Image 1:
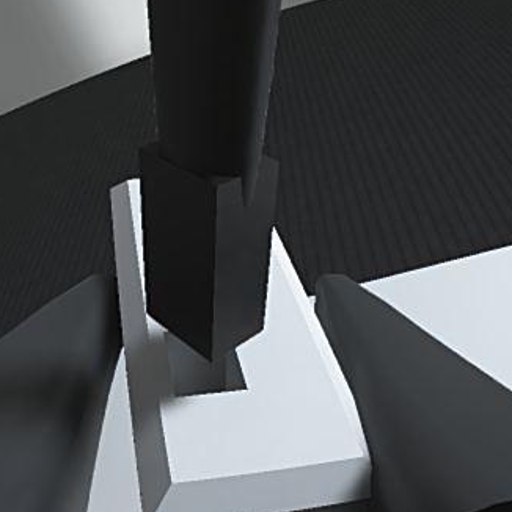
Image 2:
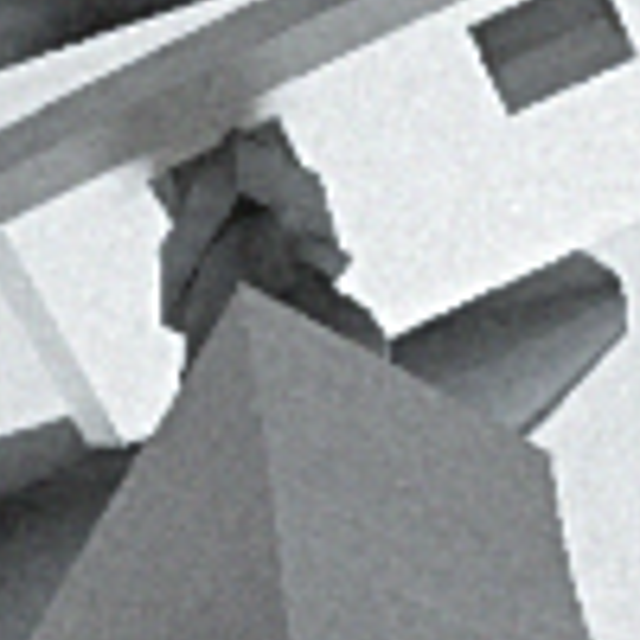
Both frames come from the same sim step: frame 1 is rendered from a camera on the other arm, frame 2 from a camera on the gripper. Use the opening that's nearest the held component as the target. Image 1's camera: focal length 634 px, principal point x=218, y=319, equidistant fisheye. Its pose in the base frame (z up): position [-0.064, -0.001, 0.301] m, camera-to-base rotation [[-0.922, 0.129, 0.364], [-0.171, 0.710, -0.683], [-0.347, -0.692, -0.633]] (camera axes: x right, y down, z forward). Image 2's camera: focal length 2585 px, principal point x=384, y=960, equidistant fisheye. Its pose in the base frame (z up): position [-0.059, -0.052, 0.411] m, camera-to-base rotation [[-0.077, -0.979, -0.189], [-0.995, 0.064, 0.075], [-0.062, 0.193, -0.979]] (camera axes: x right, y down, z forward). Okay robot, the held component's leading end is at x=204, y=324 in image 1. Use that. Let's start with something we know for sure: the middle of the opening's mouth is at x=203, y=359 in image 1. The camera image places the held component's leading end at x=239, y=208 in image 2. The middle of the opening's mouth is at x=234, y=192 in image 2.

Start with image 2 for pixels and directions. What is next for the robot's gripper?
Turn the held component 33° clockwise, as seen from its tail end. Then push it straight in.
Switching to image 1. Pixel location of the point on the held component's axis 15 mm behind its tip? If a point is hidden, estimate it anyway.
x=207, y=157
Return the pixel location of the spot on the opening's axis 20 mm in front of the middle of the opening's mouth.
x=207, y=142
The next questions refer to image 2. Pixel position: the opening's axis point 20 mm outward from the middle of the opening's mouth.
x=248, y=291
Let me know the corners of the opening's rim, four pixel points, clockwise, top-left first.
x=145, y=179, x=277, y=114, x=323, y=205, x=193, y=268
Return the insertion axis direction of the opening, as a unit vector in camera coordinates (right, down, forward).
[-0.09, -0.52, 0.85]
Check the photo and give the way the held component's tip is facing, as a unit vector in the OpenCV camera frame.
[-0.09, -0.52, 0.85]
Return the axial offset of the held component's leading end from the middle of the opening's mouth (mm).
3.8
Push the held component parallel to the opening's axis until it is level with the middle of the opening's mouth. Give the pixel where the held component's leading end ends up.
x=236, y=191
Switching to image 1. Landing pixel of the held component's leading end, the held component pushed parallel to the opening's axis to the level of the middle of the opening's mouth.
x=203, y=358
